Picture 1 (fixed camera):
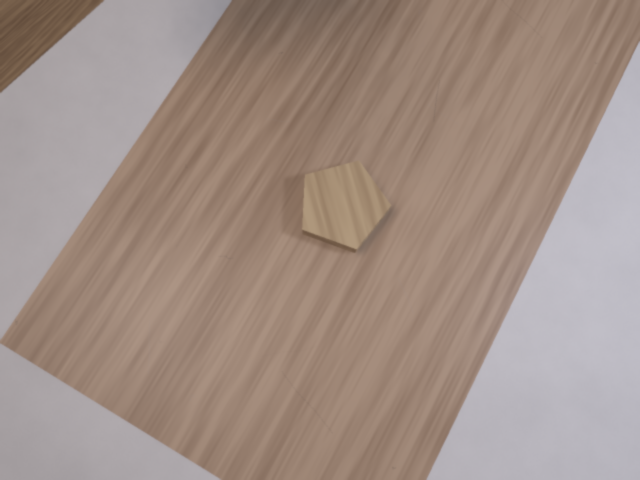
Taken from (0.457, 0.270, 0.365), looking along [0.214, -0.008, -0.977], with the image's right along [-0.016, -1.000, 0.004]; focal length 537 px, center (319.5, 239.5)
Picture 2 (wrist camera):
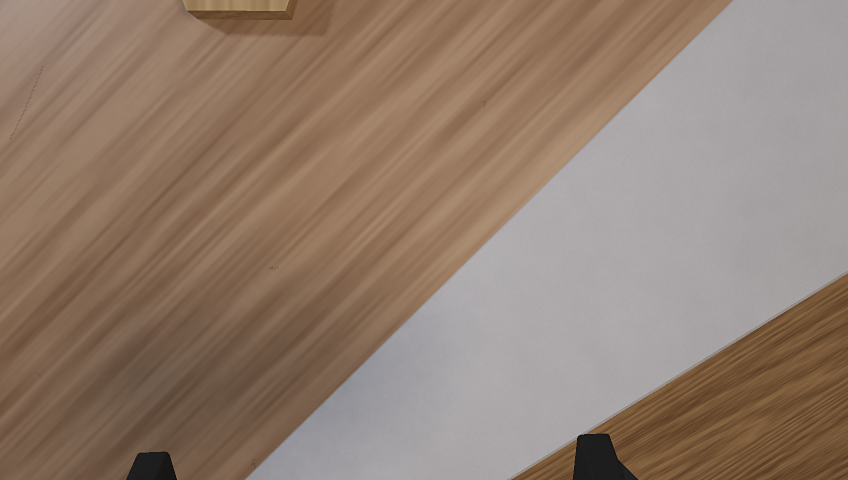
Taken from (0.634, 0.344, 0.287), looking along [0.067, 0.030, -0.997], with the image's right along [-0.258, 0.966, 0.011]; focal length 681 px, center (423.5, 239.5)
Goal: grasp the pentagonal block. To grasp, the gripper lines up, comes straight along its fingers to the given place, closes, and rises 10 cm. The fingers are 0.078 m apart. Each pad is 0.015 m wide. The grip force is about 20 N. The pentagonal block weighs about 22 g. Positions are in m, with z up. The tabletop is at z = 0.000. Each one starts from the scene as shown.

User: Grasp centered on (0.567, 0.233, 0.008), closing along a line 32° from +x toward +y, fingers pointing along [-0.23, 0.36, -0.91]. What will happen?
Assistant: It's held firmly, and lifts cleanly.

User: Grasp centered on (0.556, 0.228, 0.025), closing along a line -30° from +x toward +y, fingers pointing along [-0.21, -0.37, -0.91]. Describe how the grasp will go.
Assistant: The fingers miss it, and close on air.

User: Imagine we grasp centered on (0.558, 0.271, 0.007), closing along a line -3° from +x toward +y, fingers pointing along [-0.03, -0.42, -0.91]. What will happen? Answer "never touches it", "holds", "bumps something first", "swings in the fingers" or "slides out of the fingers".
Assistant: holds
